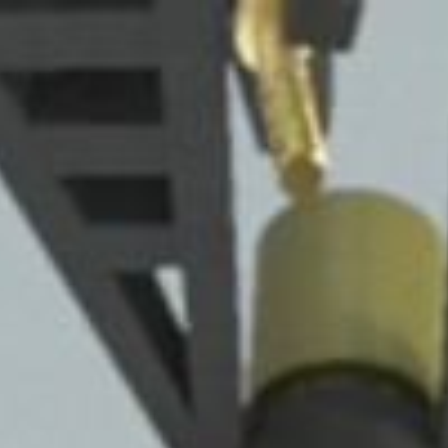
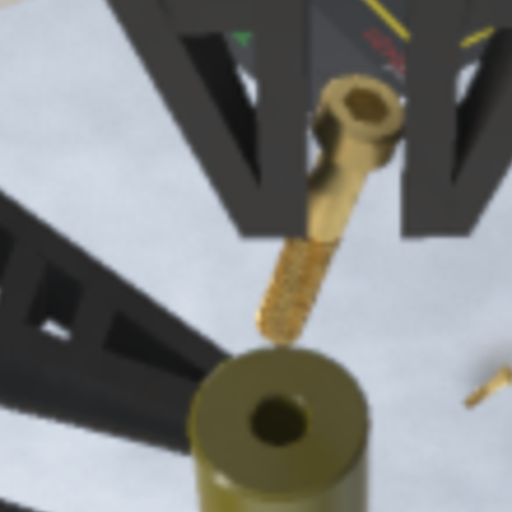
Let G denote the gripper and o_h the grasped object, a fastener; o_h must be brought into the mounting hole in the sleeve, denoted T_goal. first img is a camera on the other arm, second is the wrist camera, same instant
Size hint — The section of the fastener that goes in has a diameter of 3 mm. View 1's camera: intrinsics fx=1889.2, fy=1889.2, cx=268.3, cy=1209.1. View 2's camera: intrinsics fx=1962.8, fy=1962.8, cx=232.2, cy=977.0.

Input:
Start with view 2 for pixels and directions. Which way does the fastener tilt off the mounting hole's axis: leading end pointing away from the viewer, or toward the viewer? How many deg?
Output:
Toward, 4.2 deg
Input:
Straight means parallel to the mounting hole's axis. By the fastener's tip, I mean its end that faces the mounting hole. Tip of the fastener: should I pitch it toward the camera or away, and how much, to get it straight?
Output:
Away, 4.2°
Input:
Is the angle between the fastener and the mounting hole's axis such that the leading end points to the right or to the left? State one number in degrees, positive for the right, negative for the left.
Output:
-17.4
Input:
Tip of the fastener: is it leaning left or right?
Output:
Left.
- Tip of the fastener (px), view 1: [301, 177]
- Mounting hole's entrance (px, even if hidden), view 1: [351, 256]
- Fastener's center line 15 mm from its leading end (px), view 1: [275, 35]
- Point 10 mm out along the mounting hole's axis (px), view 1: [357, 113]
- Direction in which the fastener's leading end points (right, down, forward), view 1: [0.10, 0.86, -0.50]
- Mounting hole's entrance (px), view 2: [279, 419]
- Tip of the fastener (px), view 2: [278, 326]
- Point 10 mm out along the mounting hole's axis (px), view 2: [274, 316]
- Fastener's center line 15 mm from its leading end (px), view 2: [354, 135]
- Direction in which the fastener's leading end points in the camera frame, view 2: [-0.25, 0.37, 0.89]
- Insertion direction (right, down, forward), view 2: [0.05, 0.31, 0.95]
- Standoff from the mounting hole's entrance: 4.7 mm
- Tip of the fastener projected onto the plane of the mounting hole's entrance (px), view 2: [280, 374]
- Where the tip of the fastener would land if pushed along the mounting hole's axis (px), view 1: [297, 245]
